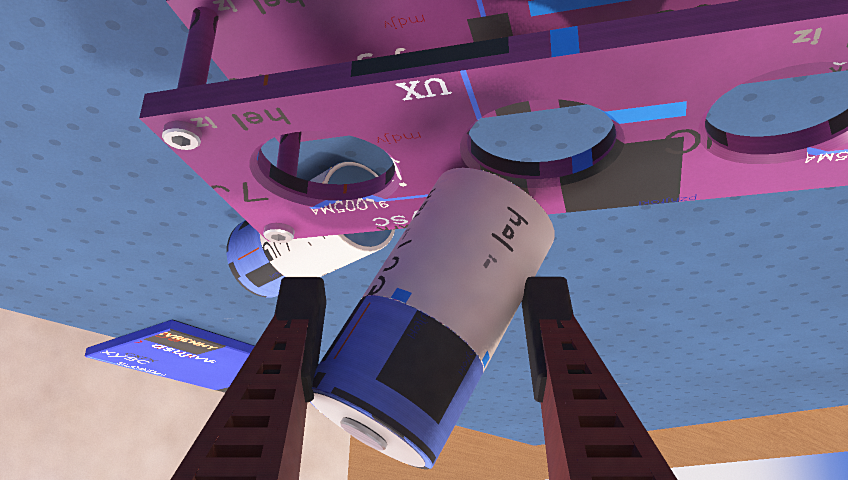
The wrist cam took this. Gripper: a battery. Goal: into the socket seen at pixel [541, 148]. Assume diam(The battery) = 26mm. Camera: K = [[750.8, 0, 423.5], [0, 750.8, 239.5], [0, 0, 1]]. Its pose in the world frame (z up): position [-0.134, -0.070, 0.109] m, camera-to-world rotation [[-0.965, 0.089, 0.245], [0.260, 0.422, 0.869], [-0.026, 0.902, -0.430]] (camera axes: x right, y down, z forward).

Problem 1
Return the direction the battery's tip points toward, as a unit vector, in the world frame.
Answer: [-0.44, 0.16, -0.89]

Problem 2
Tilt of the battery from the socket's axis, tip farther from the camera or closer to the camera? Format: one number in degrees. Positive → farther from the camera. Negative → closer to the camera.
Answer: +6.2

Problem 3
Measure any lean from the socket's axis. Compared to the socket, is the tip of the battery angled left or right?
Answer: Right.

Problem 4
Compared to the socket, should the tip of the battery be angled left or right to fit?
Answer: Left.

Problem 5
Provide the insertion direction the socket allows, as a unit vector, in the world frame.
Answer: [0.00, 0.00, -1.00]

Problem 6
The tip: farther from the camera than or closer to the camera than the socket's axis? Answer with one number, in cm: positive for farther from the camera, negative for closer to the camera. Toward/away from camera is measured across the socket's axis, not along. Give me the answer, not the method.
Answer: +1.32

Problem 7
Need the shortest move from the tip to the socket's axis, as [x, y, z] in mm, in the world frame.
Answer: [-10.8, -11.9, 0.0]

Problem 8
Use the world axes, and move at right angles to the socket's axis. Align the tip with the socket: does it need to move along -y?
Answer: Yes

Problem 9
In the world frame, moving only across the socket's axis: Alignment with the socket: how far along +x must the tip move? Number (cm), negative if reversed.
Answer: -1.08

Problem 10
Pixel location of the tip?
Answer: [495, 211]

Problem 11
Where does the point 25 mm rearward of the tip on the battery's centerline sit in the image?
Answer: [435, 312]

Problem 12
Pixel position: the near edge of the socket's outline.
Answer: [542, 104]

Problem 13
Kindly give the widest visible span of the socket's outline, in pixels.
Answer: 150

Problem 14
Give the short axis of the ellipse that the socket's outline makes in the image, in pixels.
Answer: 80

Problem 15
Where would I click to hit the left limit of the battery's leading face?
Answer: [438, 189]

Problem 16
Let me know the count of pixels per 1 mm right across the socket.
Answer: 5.5

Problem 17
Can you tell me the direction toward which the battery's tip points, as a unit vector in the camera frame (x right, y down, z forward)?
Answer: [0.48, -0.77, 0.41]

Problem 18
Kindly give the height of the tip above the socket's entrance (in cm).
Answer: 0.59

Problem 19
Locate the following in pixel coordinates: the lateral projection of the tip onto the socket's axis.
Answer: [542, 175]

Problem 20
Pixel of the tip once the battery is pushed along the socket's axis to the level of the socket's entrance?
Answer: [494, 185]
